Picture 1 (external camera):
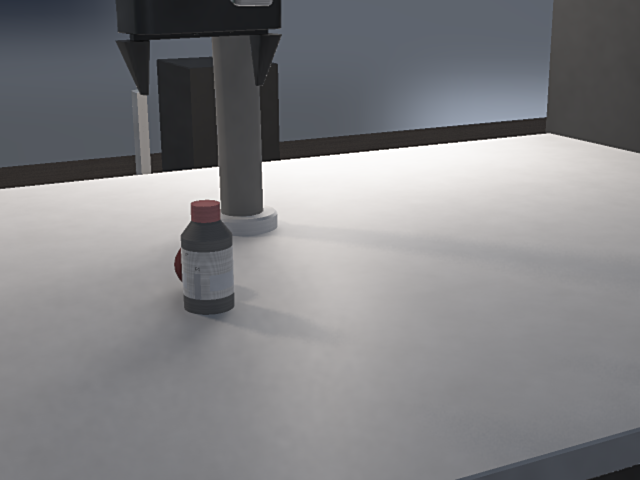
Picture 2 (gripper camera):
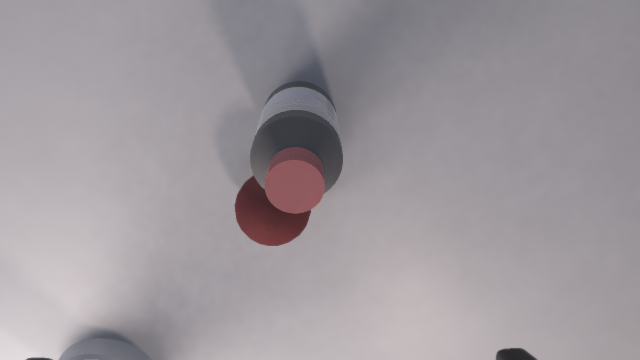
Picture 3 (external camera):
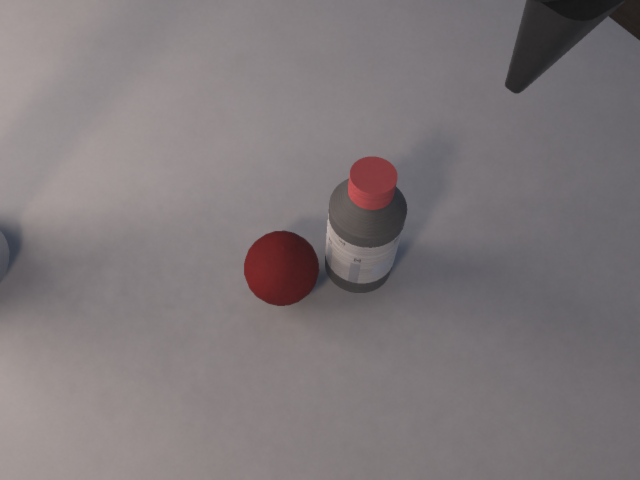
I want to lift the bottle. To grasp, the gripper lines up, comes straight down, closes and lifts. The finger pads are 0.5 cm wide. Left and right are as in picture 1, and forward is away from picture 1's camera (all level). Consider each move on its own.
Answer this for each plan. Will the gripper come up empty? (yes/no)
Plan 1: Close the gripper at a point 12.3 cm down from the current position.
no
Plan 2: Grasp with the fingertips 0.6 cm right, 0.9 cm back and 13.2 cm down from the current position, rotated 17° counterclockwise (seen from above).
yes
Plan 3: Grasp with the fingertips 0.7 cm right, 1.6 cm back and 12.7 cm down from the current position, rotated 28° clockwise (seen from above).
yes
